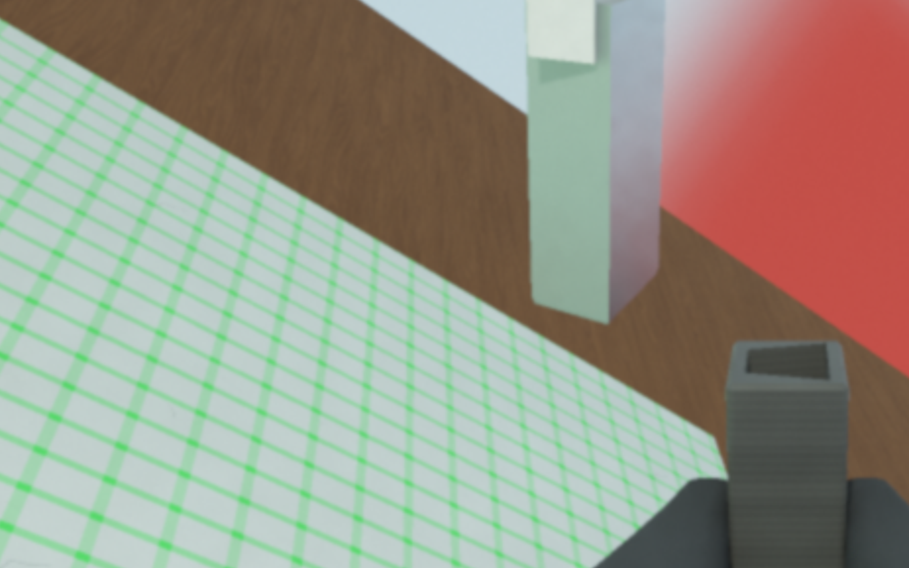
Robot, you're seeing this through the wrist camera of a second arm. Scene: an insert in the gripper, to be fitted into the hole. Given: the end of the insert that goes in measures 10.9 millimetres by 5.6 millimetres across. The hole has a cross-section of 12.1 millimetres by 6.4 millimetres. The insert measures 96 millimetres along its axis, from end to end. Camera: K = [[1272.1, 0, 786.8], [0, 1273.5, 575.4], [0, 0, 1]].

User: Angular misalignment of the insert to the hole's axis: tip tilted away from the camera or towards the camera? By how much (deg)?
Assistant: away, 7°
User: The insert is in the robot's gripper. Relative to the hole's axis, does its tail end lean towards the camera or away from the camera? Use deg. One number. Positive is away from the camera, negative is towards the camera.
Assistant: -7
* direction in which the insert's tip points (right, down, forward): [-0.08, 0.86, 0.50]
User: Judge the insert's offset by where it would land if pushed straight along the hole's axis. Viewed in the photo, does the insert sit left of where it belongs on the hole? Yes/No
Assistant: Yes
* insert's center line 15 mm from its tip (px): (593, 43)
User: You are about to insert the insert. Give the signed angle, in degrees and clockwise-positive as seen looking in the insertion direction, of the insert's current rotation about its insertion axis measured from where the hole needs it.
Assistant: +10°
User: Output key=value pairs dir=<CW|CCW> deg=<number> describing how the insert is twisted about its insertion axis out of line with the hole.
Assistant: dir=CW deg=10
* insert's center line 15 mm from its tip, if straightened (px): (577, 39)
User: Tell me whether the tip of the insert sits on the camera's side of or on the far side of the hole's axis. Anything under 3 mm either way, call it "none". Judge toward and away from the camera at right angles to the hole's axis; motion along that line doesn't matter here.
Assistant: camera's side
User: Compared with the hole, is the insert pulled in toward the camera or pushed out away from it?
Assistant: Pulled in
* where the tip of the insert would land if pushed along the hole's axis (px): (600, 417)
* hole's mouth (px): (787, 360)
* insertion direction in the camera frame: [0.00, 0.92, 0.39]
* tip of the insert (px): (592, 293)
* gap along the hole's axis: 0.83 cm
